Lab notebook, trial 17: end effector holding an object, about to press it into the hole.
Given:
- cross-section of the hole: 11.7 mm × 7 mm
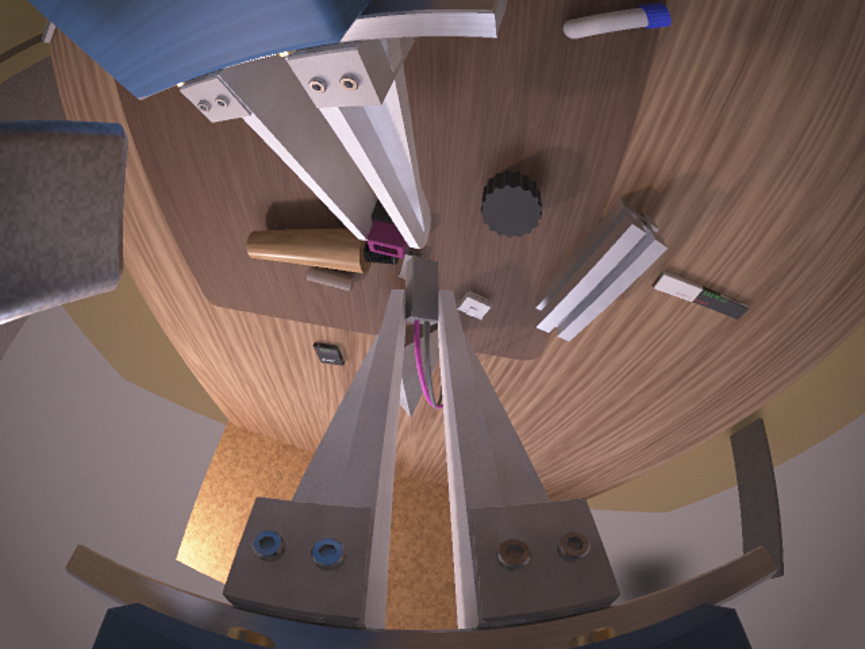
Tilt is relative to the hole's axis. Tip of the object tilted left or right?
Left
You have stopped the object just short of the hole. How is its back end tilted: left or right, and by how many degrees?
Right, 14°
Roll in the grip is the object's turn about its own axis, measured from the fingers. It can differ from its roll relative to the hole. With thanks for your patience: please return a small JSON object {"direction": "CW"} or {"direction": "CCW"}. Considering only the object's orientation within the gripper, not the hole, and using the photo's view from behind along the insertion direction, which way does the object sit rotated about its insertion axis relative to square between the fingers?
{"direction": "CW"}
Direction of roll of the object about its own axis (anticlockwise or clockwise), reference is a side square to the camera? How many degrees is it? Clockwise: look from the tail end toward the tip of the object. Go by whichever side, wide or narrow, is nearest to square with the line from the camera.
clockwise, 29°
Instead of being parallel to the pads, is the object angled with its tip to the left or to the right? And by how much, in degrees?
0°
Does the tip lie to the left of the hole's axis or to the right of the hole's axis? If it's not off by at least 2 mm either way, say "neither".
right
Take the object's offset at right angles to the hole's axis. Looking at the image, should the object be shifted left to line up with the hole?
Yes
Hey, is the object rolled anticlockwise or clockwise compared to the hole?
clockwise
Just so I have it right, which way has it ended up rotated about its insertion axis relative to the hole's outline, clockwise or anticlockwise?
Clockwise
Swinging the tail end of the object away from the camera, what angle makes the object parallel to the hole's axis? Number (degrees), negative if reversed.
3
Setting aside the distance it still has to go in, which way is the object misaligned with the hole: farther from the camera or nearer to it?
Nearer
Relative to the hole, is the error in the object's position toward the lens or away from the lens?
Toward the lens
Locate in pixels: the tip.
(422, 261)
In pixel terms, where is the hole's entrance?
(385, 249)
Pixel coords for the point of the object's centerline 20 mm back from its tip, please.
(421, 310)
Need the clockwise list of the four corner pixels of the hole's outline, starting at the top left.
(372, 243), (397, 249), (398, 255), (374, 250)
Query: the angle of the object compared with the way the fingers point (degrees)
50°
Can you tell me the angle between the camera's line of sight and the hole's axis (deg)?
67°
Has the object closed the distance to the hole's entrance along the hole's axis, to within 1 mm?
no
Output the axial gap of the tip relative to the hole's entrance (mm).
10 mm
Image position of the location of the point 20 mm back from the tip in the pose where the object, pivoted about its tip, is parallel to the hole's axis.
(408, 309)
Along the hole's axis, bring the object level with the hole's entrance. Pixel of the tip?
(428, 240)
